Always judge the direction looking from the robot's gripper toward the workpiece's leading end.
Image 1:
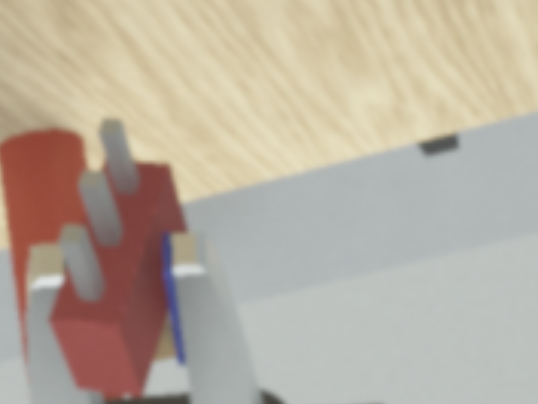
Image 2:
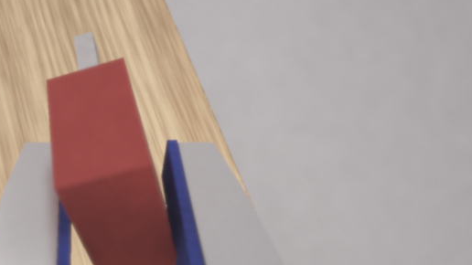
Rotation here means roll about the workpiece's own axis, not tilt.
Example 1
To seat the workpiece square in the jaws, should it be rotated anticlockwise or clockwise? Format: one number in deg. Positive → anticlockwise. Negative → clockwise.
-17
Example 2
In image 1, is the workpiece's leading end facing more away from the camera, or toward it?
toward
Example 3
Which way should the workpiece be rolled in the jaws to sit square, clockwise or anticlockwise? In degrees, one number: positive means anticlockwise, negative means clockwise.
-17
